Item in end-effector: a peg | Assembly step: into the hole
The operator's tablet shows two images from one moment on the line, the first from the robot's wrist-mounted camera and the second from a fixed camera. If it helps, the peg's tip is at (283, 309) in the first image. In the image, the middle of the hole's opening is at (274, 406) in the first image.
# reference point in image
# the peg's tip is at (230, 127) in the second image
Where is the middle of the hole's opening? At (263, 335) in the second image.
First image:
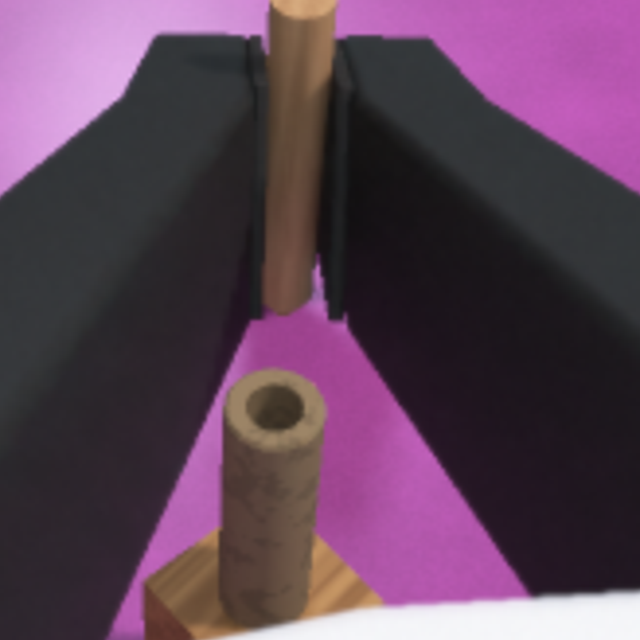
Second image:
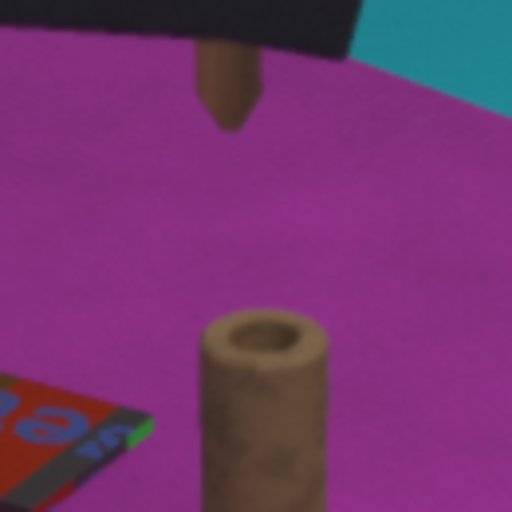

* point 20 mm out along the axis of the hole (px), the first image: (282, 272)
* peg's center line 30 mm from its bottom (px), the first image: (298, 70)
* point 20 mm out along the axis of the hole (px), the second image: (263, 104)
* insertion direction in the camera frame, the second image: [-0.02, 0.87, 0.50]
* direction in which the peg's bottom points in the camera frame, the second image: [0.00, 0.85, 0.53]
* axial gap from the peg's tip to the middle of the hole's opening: 19.6 mm
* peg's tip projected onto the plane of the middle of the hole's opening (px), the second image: (231, 354)
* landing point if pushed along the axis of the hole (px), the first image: (274, 440)
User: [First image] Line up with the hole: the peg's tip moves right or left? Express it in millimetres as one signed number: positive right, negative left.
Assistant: -0.2
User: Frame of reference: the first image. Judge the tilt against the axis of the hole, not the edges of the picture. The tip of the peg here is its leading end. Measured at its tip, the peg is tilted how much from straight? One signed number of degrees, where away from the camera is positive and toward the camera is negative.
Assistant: +3°
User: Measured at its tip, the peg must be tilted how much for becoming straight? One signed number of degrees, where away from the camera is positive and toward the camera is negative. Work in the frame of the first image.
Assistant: -3°
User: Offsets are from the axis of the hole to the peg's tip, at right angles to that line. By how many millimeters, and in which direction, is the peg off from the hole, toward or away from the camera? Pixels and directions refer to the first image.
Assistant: 4.1 mm toward the camera
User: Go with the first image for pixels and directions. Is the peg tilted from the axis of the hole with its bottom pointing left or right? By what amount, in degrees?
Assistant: 0°
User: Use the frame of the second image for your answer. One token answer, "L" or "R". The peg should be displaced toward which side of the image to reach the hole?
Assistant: R
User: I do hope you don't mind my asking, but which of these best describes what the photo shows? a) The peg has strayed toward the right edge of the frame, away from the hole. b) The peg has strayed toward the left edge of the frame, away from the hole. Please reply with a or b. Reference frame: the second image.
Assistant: b
